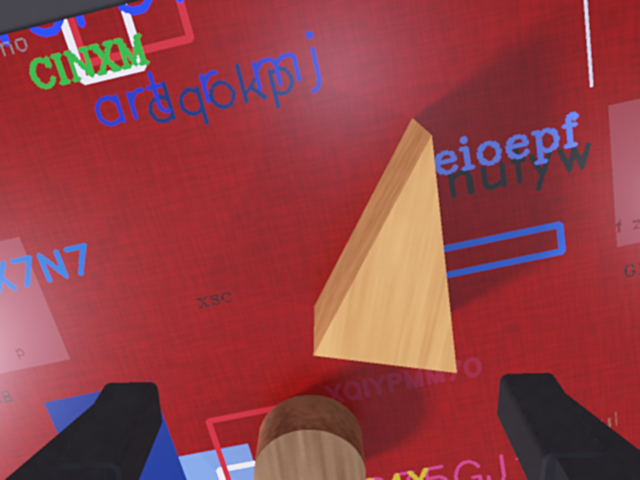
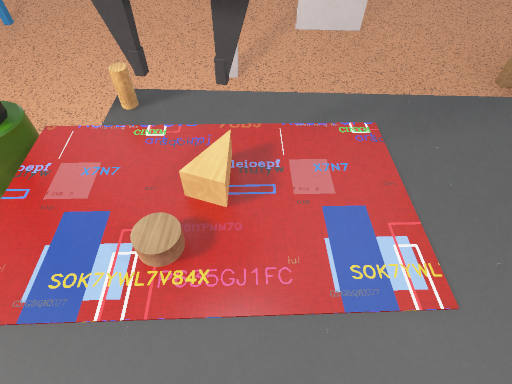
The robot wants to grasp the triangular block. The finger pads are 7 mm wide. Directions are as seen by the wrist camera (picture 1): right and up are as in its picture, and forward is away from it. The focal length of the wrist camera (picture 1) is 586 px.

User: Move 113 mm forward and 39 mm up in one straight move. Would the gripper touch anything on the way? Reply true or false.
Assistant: true

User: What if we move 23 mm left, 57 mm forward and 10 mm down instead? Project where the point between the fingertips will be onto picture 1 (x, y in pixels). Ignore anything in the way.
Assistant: (245, 381)

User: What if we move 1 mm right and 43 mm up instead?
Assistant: (335, 172)

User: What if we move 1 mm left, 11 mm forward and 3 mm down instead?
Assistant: (323, 400)

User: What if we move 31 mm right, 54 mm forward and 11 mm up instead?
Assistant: (437, 309)
